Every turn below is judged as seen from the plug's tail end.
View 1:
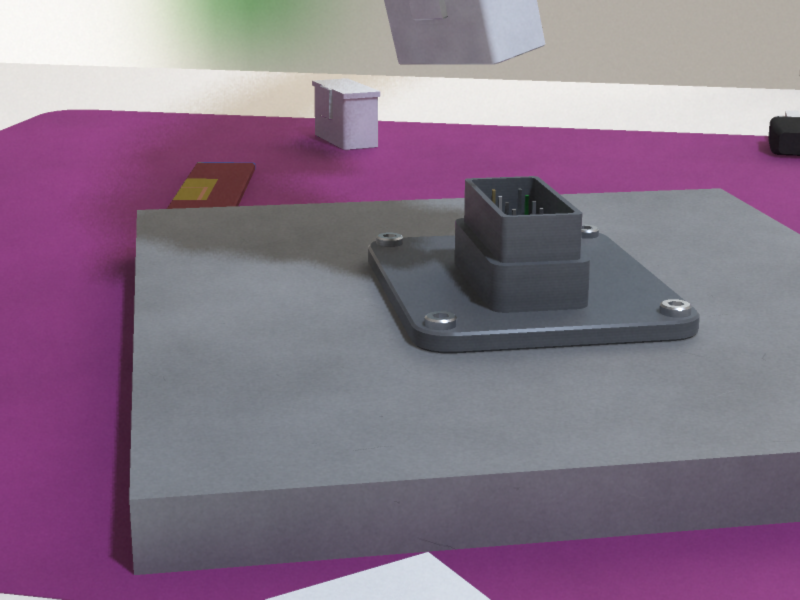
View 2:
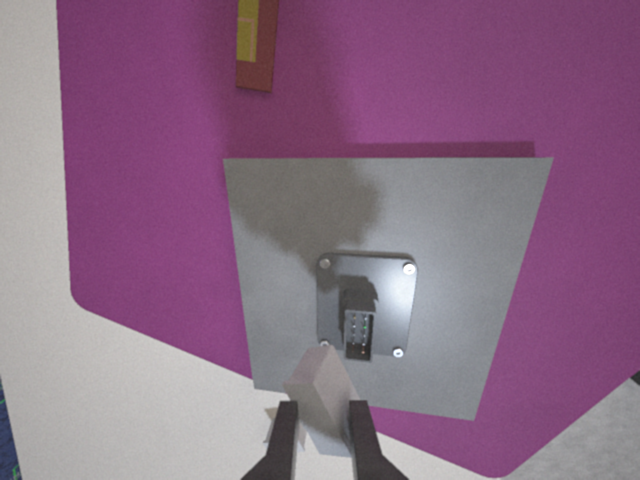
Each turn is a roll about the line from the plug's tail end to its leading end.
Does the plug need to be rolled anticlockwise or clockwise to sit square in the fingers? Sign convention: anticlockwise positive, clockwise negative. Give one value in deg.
-27
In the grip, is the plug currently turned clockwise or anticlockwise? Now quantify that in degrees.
Anticlockwise, 27°
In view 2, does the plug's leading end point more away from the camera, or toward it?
Away
